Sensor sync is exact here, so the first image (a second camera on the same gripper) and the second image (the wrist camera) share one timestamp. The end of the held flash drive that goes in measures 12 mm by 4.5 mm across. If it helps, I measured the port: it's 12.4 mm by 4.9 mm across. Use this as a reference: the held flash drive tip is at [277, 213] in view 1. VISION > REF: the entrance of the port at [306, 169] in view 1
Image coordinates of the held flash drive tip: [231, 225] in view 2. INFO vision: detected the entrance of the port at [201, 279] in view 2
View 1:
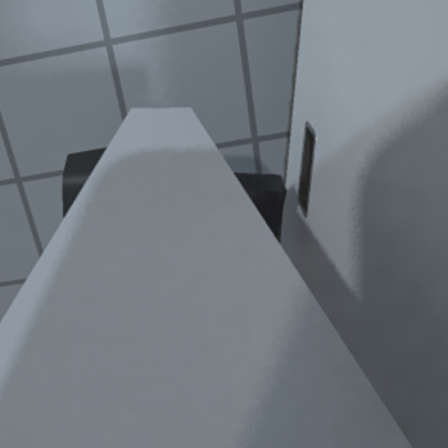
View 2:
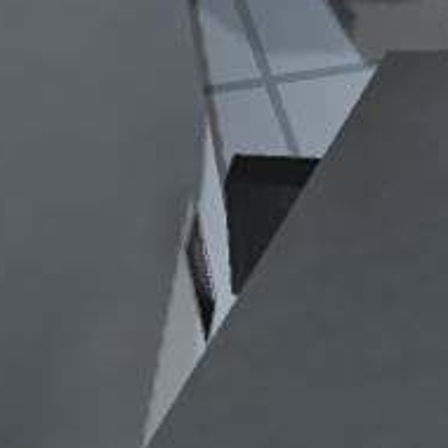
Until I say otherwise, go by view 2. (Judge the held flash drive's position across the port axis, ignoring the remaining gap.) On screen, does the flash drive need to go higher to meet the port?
No
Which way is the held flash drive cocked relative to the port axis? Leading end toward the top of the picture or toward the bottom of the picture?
Up
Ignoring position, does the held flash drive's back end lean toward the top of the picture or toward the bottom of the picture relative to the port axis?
Down
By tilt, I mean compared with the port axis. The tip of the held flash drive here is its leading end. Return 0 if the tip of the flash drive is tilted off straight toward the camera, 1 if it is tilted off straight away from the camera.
0
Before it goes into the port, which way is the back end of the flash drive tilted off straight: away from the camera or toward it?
The back end is tilted 1.8° away from the camera.
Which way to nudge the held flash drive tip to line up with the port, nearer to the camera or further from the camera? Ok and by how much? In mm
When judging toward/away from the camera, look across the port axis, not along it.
5.7 mm further
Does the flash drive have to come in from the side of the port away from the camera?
No
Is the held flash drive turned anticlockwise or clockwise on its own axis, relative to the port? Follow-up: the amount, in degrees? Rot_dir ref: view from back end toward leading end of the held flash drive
8.8 degrees clockwise
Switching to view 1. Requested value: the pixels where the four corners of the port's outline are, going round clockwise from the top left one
[306, 125], [314, 137], [306, 213], [298, 198]
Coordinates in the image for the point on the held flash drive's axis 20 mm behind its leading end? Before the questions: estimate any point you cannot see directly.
[149, 208]
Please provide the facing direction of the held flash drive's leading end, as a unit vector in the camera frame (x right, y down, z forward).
[1.00, 0.04, 0.00]
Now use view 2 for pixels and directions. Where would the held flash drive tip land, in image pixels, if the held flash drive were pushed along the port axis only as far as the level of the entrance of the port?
[187, 225]
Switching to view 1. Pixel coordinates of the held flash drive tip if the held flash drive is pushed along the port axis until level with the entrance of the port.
[302, 213]
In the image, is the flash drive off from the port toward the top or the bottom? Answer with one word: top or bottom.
bottom
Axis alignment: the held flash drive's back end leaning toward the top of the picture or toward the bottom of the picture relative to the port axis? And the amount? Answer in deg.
2.5 degrees up
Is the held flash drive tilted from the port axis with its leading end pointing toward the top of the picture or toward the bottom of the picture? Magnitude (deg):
2.5 degrees down
